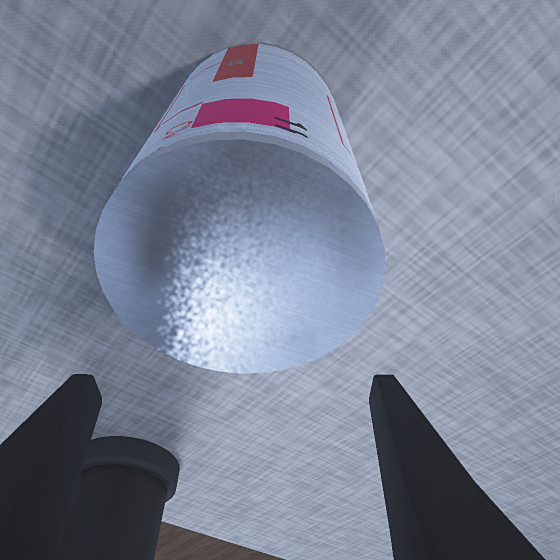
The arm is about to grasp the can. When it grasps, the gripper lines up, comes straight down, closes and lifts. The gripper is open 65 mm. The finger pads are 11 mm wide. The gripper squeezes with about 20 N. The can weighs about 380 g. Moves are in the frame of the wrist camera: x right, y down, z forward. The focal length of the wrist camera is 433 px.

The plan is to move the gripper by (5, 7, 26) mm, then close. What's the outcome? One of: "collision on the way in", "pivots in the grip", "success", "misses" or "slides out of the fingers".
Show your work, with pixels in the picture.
Open fingertips: (152, 388) and (370, 388)
Their height above the table: 117 mm
Way in: clear.
Between the pads: nothing. They close 7 mm short of it.
Answer: misses

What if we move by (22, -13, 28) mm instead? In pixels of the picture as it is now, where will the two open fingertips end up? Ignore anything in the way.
(211, 322) and (425, 322)

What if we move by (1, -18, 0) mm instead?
(100, 310) and (373, 310)
